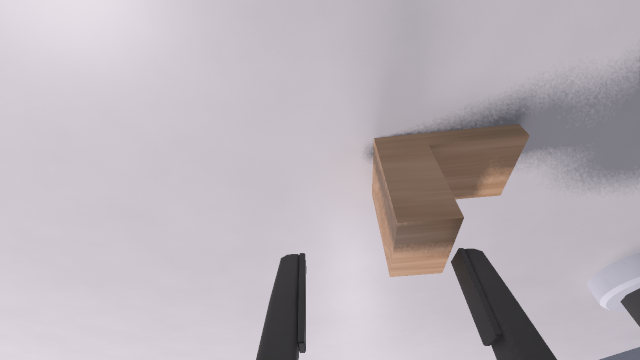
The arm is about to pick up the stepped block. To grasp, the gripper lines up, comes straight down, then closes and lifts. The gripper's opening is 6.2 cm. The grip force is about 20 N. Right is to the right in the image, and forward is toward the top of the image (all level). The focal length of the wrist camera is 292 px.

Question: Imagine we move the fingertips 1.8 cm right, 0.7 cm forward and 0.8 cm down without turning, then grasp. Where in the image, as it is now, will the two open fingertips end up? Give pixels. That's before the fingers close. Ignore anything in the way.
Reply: [348, 233] and [495, 228]

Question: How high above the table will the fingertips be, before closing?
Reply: 5.3 cm

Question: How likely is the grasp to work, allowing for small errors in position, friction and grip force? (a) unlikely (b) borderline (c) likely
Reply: b

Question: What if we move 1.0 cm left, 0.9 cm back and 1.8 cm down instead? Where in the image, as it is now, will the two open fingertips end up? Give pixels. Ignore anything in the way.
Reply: [285, 235] and [414, 231]

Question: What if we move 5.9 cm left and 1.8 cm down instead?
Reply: [176, 227] and [313, 223]

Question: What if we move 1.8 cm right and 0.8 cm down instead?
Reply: [347, 241] and [488, 237]

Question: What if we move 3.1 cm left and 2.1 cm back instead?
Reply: [240, 284] and [373, 280]
